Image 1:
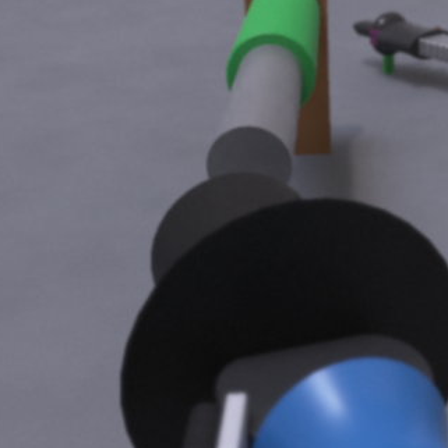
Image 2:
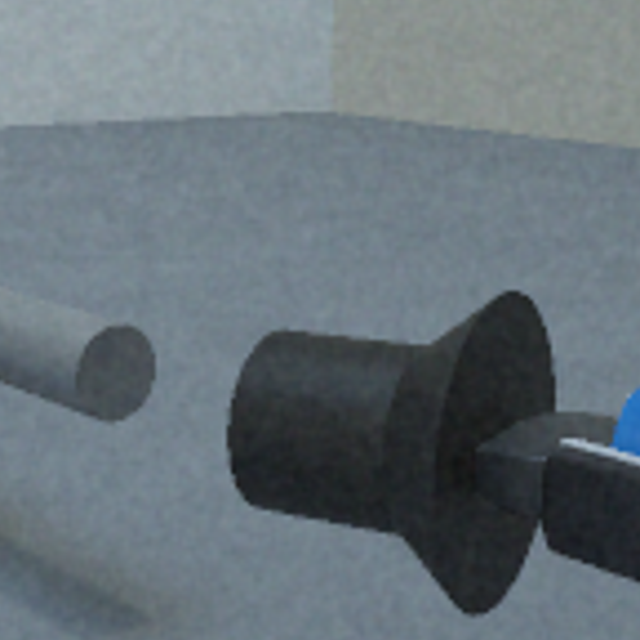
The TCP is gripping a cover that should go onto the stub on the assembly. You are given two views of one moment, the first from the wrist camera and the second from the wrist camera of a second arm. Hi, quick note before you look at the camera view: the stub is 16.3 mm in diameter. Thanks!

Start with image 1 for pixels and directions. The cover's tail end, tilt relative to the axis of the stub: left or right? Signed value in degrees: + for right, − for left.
18

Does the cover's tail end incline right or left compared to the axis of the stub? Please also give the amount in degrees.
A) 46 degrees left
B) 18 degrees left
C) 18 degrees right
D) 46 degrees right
C

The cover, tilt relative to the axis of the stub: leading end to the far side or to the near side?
far side

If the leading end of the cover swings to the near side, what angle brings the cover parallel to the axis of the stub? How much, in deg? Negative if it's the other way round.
6

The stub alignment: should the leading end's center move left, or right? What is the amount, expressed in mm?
1 mm left

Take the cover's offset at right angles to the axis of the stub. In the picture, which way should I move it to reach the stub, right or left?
left

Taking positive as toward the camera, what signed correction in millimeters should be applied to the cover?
-1 mm

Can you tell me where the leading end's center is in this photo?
(236, 252)

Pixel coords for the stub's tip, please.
(249, 166)

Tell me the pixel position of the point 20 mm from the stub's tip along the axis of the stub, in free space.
(239, 209)

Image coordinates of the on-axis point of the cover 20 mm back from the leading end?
(270, 312)

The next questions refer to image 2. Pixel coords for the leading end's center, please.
(272, 419)

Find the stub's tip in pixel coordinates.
(116, 373)

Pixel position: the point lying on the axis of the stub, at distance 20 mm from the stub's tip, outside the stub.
(192, 398)

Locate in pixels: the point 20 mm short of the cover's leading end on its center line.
(399, 438)

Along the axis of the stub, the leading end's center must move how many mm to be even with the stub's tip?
37 mm

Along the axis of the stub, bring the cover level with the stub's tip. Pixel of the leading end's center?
(122, 369)

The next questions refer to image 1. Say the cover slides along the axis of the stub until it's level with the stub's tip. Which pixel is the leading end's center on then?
(255, 164)

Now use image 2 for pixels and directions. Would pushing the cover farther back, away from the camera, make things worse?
Yes

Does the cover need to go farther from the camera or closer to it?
Closer to the camera, by 1 mm.

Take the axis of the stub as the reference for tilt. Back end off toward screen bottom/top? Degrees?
Toward screen top, 9°
